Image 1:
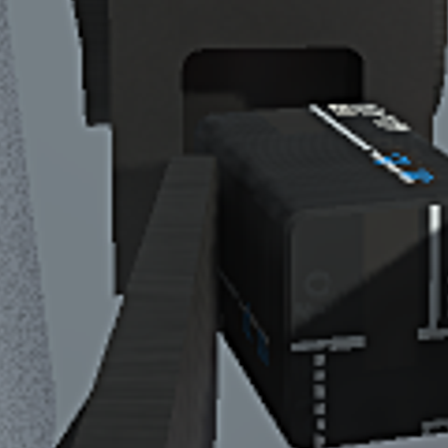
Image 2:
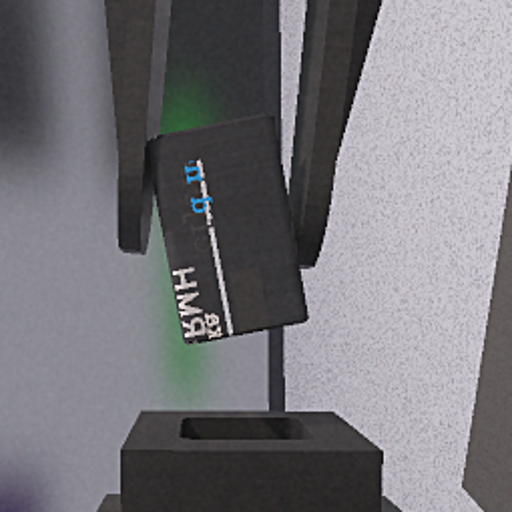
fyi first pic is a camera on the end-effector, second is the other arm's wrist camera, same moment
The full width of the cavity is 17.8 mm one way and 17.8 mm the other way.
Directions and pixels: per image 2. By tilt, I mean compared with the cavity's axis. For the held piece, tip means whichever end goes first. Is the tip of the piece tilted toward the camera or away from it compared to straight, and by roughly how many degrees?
Away from the camera, 2°
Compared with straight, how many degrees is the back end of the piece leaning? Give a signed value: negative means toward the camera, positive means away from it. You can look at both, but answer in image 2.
-2°
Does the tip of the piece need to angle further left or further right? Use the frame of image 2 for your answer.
Further left
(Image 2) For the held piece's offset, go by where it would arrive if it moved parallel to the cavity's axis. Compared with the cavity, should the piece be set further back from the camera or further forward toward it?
Further forward
